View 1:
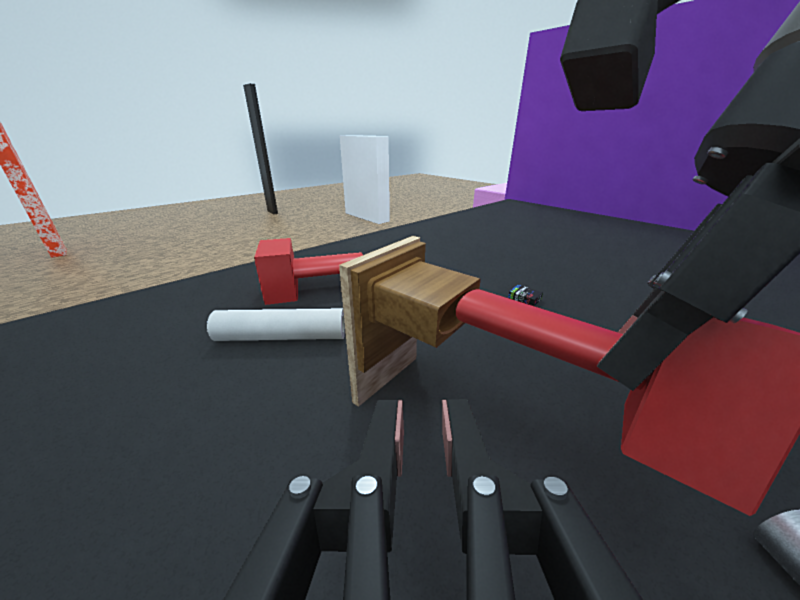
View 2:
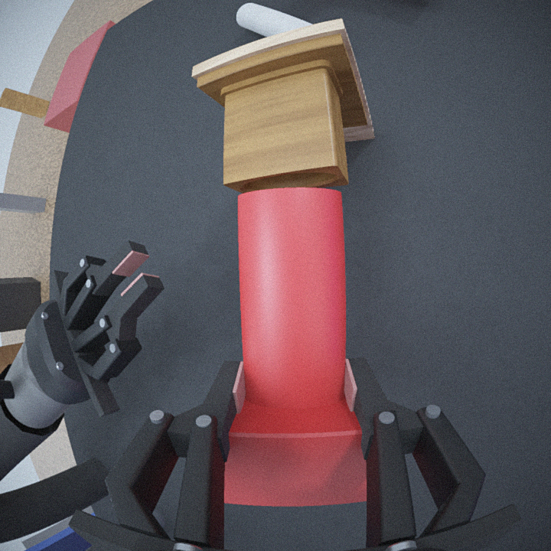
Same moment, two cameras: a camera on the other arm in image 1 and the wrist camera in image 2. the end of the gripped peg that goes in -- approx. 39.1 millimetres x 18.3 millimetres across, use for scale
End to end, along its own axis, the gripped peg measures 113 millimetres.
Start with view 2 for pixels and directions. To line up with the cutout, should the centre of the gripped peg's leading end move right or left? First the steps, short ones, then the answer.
Leading end at (289, 194), cutout at (287, 183)
Gap along the axis ≈ 6.2 mm
Pushed straight in, it lands at (288, 178)
Its miss has a component of 1.9 px right
Scale that way ≈ 2.59 px/mm
Offset = 1.9 / 2.59 = 0.7 mm
Answer: Left
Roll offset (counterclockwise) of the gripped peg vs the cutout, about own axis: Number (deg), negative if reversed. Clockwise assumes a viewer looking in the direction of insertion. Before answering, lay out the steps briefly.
Across its leading end, its midline runs from (239, 197) to (340, 193)
Matched to the cutout, that would run from (244, 201) to (339, 188)
So it's rolled about 20° clockwise
Answer: -20
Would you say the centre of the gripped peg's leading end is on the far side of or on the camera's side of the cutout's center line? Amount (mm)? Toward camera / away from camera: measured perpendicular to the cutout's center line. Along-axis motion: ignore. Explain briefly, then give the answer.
View 2: leading end at (289, 194), cutout at (287, 183)
View 1: leading end at (472, 305), cutout at (459, 311)
Let g be the gap along the axis, d the offset away from view 2's camera, and s the offset to the right in view 2
s ≈ 0.7 mm
In view 2 it looks 4.4 mm out along the axis: 0.95 g + 0.3 d = 4.4
In view 1 it looks -5.4 mm across the axis (down is positive): 0.98 d - 0.22 s = -5.4
Solving: g = 6.3 mm, d = -5.4 mm
Answer: 5.4 mm to the camera's side
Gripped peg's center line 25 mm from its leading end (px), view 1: (518, 321)
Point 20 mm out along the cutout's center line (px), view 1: (493, 323)
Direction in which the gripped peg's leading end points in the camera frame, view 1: [-0.78, -0.30, 0.55]
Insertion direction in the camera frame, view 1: [-0.78, -0.30, 0.55]
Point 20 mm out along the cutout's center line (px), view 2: (289, 232)
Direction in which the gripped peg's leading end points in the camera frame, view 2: [-0.03, -1.00, -0.02]
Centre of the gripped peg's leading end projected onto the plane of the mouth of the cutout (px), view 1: (462, 302)
